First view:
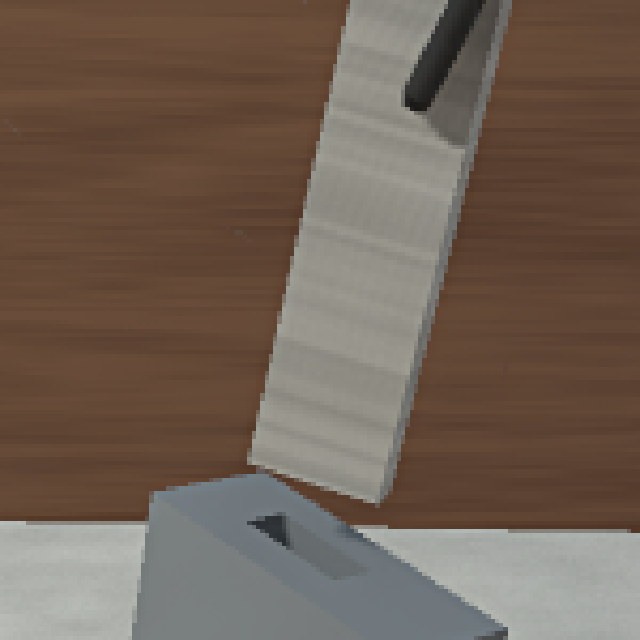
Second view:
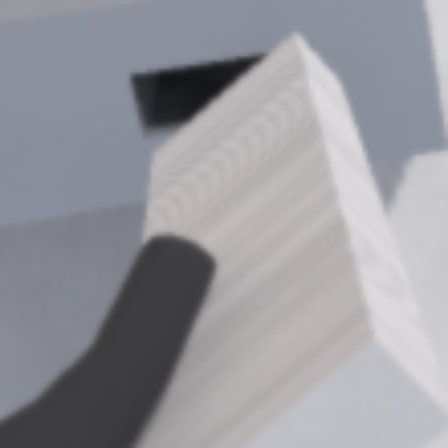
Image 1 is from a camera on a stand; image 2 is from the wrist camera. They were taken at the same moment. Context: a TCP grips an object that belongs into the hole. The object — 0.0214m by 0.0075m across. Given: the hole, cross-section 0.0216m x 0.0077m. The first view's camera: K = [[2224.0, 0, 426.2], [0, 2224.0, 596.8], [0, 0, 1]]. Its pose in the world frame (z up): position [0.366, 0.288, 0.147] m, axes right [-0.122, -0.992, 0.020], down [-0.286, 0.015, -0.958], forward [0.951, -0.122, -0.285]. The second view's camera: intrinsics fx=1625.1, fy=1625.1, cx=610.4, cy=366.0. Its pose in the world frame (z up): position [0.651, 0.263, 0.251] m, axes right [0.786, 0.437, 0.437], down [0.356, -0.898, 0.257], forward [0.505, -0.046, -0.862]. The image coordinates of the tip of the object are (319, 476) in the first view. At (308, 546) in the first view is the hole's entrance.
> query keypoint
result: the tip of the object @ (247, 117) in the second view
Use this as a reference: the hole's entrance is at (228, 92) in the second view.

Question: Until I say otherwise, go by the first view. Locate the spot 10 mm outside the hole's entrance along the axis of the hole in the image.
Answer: (318, 488)
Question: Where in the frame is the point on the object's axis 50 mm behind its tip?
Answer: (392, 166)
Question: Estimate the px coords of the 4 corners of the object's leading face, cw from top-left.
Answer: (247, 462), (263, 449), (390, 490), (376, 504)
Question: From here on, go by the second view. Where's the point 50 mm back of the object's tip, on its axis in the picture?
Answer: (260, 255)
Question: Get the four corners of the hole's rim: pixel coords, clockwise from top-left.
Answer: (129, 74), (312, 46), (324, 109), (143, 139)
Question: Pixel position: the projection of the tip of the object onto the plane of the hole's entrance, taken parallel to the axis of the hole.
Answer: (246, 102)
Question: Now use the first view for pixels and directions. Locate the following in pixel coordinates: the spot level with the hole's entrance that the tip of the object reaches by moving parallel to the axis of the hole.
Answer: (308, 539)
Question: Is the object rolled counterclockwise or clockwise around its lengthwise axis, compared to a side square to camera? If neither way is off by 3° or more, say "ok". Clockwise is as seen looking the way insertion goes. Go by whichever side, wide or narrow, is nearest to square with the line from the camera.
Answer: clockwise
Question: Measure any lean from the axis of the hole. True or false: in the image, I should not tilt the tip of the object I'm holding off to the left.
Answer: True
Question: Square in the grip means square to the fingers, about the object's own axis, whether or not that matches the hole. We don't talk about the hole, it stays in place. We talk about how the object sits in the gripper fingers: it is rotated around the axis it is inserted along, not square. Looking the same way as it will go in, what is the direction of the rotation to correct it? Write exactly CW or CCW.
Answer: CCW
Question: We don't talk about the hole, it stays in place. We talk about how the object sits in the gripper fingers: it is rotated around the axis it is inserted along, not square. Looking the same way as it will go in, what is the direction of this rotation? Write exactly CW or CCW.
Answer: CW
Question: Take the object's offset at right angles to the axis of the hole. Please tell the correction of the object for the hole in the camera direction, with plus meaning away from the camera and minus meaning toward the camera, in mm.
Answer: -2.4 mm
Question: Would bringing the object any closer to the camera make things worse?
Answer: No
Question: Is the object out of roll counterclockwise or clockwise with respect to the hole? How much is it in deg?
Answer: counterclockwise, 31°
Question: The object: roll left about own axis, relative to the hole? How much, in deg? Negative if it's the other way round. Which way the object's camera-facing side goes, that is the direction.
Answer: -31
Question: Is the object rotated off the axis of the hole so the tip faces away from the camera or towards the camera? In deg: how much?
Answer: towards, 3°
